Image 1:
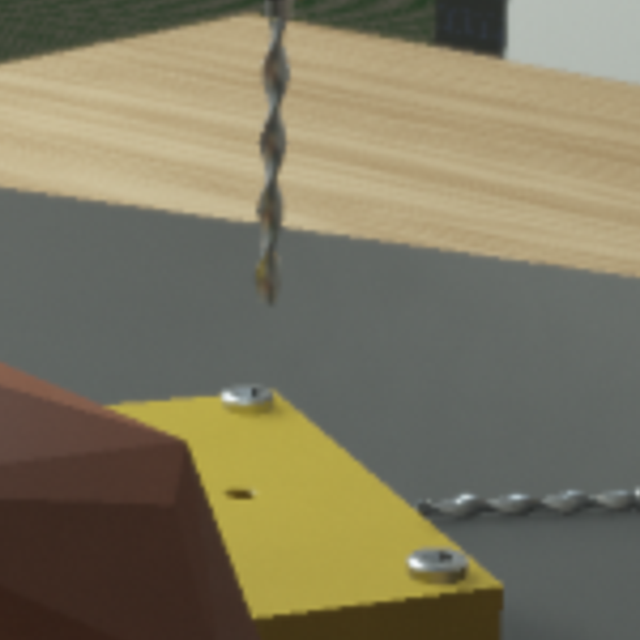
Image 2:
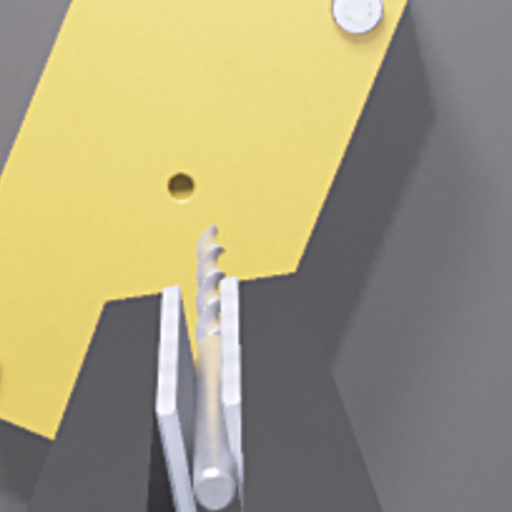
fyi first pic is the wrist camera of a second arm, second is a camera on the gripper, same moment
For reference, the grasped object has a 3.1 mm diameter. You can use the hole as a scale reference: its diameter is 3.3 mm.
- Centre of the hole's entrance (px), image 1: (241, 493)
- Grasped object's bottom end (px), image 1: (266, 302)
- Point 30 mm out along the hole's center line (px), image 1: (243, 243)
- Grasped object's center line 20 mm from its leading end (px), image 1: (273, 129)
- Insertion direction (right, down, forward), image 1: [-0.07, 0.91, 0.40]
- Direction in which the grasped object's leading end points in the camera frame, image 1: [-0.09, 0.93, 0.37]
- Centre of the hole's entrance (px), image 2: (181, 187)
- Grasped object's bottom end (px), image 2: (210, 237)
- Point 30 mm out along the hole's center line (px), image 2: (164, 270)
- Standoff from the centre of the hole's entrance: 22 mm
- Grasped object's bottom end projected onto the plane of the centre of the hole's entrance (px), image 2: (217, 180)
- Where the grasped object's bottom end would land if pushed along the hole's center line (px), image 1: (265, 482)
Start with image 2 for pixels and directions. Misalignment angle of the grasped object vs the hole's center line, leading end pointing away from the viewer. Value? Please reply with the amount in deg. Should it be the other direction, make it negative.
1
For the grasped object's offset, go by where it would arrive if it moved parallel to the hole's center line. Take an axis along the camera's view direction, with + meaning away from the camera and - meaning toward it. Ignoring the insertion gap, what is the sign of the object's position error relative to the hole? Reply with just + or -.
-
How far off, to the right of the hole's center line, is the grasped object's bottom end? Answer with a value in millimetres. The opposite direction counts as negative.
4
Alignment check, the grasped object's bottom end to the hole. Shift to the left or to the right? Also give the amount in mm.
Left, 4 mm
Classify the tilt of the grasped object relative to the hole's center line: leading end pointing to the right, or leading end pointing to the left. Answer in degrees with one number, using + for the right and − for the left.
-2
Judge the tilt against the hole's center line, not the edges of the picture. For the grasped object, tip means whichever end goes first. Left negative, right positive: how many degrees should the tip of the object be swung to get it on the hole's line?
2°
